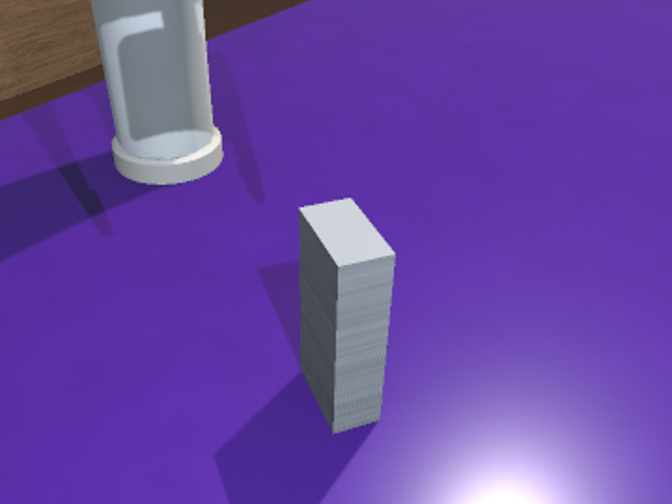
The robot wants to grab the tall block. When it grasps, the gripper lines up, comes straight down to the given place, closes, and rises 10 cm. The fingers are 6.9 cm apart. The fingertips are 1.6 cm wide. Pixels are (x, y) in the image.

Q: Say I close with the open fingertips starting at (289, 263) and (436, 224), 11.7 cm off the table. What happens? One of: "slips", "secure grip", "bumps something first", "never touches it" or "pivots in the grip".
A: never touches it
